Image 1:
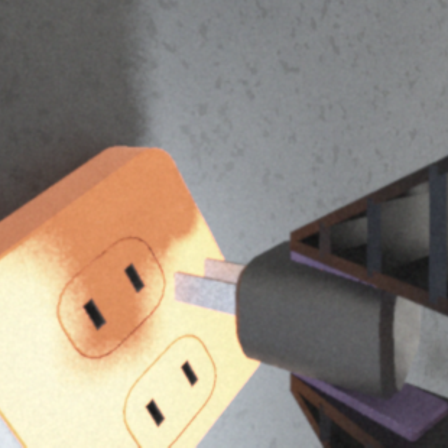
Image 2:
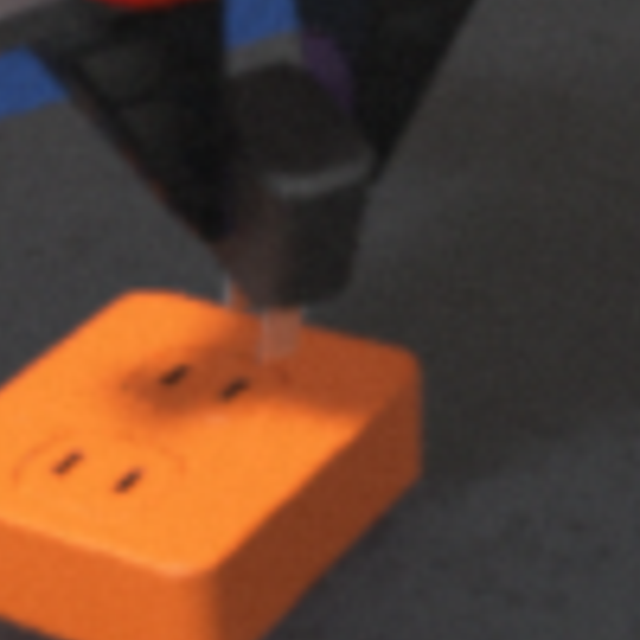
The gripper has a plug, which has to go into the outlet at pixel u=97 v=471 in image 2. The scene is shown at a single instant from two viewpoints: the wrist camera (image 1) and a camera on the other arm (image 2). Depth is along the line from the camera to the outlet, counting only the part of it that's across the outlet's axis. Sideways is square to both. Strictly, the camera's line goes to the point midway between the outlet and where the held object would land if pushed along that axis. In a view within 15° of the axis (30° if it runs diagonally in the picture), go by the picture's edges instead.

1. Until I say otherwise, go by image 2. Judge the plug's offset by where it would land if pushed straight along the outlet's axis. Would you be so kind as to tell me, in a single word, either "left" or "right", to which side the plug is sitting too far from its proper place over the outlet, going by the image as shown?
right
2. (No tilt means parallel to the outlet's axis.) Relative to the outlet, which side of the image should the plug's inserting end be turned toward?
Right
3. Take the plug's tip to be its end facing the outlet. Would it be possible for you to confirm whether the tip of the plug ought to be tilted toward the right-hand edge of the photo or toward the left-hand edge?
It ought to be tilted toward the right-hand edge.
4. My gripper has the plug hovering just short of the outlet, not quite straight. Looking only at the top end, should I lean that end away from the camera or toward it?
Away from the camera.
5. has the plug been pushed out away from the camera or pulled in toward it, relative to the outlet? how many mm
pushed out away from the camera, 17 mm
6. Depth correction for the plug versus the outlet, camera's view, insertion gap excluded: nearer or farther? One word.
nearer
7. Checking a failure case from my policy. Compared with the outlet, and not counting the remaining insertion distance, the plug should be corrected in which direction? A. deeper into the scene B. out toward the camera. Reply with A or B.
B
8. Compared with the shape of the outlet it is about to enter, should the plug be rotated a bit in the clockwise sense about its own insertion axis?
No
